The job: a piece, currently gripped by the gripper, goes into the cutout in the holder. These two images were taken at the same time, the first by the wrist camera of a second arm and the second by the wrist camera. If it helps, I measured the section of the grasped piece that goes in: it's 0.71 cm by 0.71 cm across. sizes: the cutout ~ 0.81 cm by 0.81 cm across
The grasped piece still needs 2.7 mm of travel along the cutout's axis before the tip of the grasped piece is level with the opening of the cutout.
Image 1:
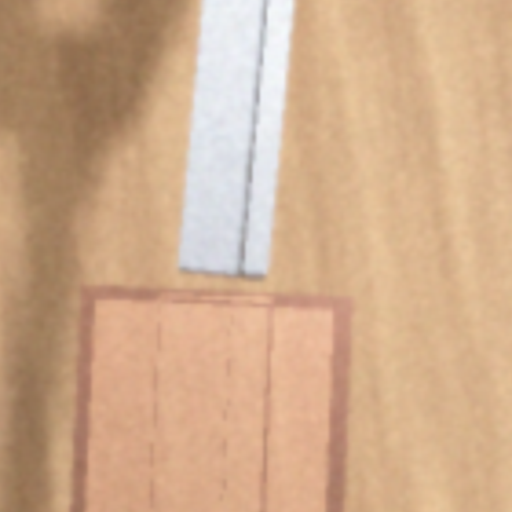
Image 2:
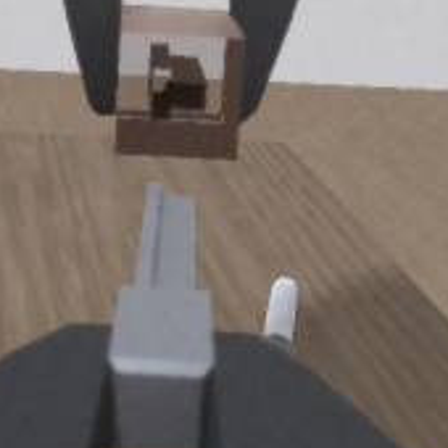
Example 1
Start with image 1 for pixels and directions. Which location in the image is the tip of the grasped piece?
(221, 275)
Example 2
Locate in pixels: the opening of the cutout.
(215, 297)
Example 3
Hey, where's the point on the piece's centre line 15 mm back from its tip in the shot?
(239, 92)
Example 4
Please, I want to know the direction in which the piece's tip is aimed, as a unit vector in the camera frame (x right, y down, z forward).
[-0.09, 0.99, -0.06]
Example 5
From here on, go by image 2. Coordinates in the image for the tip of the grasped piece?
(170, 205)
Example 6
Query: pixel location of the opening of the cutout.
(179, 97)
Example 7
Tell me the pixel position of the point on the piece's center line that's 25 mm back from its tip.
(167, 254)
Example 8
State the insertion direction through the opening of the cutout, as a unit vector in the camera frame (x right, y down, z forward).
[-0.04, -0.20, 0.98]
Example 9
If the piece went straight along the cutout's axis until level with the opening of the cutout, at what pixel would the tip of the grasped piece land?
(169, 201)
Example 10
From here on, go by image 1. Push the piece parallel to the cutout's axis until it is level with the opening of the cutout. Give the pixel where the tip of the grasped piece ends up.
(220, 309)
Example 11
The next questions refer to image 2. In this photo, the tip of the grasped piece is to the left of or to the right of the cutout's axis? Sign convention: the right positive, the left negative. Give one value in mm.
-1.5
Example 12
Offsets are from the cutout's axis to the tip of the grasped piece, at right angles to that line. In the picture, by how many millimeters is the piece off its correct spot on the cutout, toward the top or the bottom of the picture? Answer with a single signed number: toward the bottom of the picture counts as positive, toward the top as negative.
+15.9 mm
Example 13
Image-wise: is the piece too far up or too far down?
Too far down
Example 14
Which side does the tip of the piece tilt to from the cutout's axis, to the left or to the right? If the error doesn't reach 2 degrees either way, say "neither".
right
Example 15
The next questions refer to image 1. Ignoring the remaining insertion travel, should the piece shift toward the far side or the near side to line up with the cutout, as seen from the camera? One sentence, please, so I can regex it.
It should shift toward the near side.
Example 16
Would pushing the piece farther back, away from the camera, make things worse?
Yes
